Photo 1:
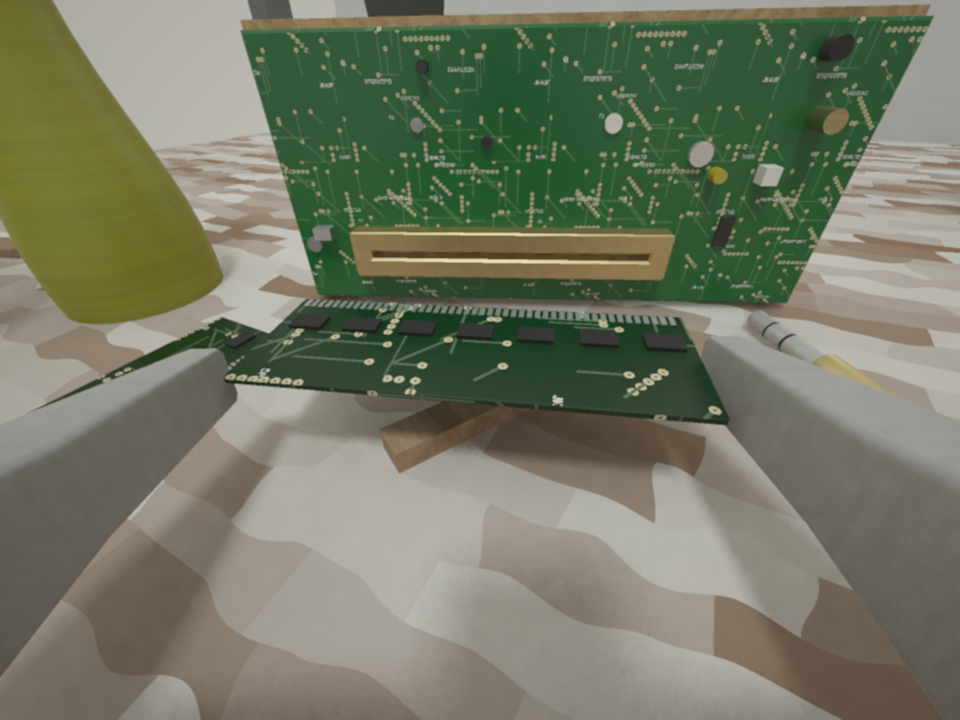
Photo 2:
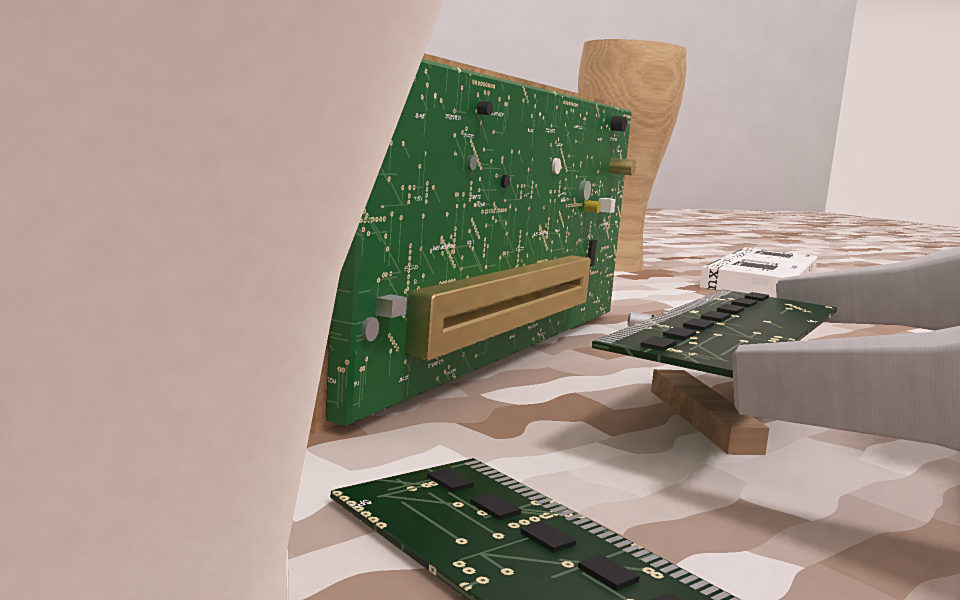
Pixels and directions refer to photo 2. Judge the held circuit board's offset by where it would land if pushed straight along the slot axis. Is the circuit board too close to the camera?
Yes.

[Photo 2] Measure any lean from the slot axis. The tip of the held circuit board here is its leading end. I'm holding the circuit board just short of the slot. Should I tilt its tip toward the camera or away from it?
Toward the camera.

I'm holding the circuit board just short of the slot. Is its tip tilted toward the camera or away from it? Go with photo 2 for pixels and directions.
Away from the camera.

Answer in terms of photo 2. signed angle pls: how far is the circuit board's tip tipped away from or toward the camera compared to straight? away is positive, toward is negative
+5°

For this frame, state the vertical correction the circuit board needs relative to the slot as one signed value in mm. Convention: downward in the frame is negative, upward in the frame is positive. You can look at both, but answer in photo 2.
-3 mm

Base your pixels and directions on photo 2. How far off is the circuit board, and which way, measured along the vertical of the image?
3 mm toward the top

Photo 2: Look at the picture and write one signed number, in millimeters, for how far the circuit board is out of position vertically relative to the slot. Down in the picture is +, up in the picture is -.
-3 mm
